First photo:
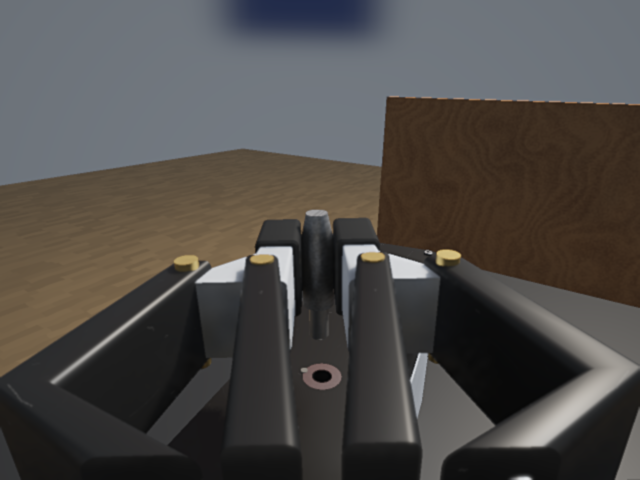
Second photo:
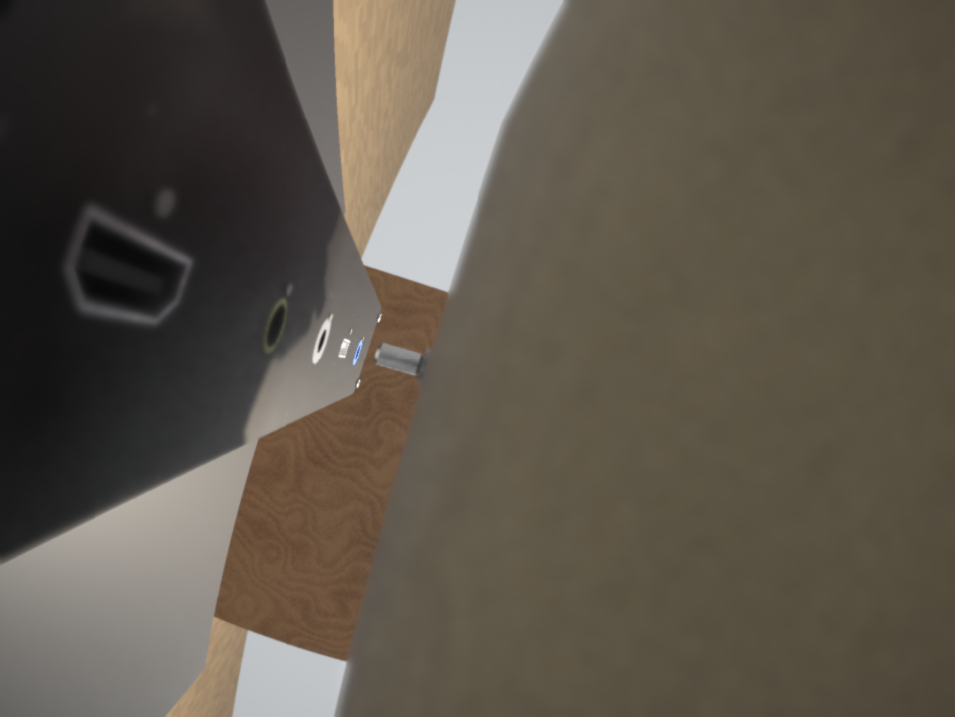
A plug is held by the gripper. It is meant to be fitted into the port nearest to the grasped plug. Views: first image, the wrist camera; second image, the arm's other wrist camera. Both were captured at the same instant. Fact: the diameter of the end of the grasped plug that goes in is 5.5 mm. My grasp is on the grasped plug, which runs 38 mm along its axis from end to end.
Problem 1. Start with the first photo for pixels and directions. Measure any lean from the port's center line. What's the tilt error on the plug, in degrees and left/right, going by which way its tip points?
2° right
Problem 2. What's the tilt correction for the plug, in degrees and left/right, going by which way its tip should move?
2° left
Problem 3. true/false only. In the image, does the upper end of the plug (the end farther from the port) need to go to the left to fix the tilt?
false
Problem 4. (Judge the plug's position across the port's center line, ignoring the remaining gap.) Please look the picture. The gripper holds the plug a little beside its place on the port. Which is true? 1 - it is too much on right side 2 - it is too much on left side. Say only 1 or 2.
2
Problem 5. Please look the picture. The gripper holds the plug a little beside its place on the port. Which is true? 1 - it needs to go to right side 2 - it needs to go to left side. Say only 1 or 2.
1
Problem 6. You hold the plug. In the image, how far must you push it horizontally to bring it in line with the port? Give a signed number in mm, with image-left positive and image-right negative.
-1.1 mm
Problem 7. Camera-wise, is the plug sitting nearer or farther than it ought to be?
farther
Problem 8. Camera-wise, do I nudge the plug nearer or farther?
nearer
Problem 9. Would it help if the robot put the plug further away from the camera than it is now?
No
